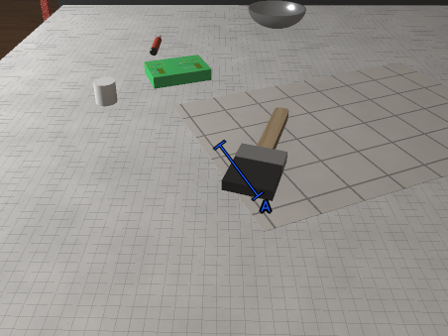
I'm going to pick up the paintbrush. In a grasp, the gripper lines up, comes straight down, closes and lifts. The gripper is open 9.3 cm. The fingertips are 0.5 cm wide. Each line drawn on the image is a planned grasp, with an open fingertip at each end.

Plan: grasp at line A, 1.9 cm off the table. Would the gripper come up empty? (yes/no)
yes
